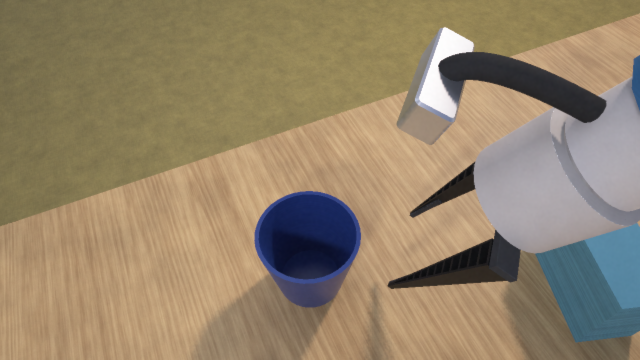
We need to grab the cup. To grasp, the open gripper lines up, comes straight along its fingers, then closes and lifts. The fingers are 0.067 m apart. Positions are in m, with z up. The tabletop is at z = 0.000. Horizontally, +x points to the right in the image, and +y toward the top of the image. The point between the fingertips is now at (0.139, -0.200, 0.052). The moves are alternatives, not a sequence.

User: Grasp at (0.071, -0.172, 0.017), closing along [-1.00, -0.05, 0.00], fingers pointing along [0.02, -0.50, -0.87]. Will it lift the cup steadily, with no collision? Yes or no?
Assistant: No

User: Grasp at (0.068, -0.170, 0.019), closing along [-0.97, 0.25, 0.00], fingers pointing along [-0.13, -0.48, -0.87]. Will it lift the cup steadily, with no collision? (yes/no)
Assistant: no

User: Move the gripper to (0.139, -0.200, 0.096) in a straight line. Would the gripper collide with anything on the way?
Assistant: No

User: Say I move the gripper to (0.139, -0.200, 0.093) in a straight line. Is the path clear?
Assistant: Yes.

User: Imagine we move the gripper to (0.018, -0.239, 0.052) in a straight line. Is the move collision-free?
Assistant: No

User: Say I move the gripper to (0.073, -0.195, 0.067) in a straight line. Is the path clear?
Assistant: No

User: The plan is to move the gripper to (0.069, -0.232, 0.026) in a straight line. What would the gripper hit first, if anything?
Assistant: The cup
